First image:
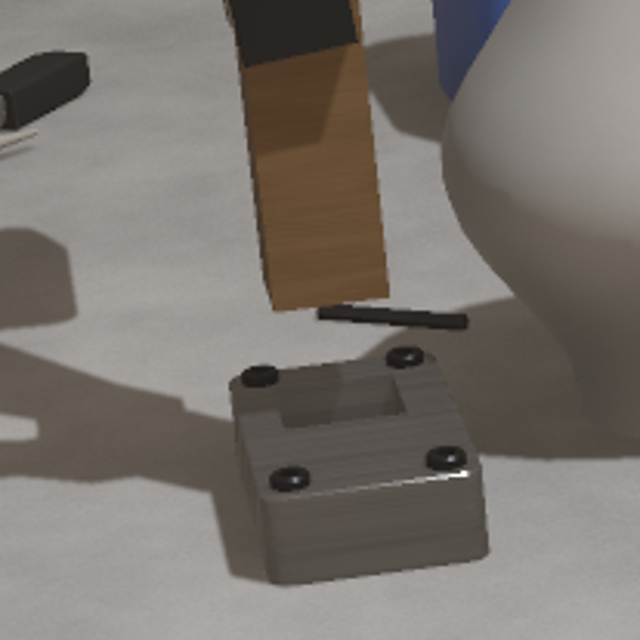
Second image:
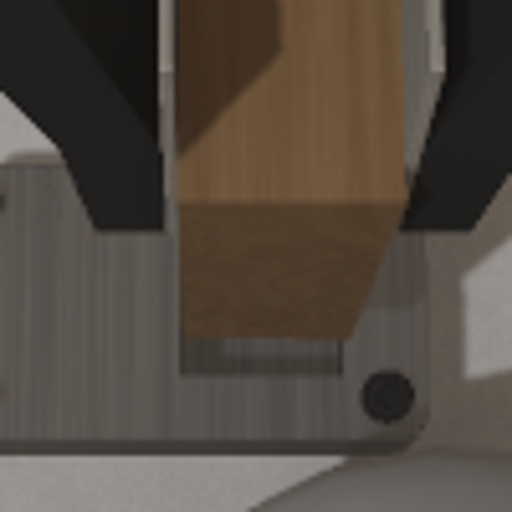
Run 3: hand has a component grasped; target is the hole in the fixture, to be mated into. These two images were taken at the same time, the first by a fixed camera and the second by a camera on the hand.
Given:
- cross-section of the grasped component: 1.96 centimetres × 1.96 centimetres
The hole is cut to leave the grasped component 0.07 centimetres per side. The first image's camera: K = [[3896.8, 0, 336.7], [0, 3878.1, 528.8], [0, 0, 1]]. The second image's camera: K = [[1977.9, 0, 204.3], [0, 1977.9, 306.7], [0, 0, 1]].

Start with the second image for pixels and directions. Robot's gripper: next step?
It's lined up and straight, so slide it straight in.
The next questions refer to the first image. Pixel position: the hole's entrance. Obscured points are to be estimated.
(339, 401)
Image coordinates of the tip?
(325, 288)
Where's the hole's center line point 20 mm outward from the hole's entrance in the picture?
(327, 290)
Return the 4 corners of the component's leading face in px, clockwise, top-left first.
(262, 278), (376, 263), (390, 297), (273, 313)
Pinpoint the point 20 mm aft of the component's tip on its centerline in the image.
(313, 174)
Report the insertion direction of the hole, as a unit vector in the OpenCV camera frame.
[0.10, 0.93, 0.36]
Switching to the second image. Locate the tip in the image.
(266, 257)
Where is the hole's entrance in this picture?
(261, 294)
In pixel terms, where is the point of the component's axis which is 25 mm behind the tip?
(274, 204)
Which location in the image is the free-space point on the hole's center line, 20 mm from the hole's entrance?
(266, 260)
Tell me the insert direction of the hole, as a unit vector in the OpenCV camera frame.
[0.00, 0.20, 0.98]
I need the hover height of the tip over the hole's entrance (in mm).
20.5
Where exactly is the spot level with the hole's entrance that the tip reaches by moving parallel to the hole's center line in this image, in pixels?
(261, 293)
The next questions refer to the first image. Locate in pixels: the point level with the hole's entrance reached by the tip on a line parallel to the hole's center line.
(338, 401)
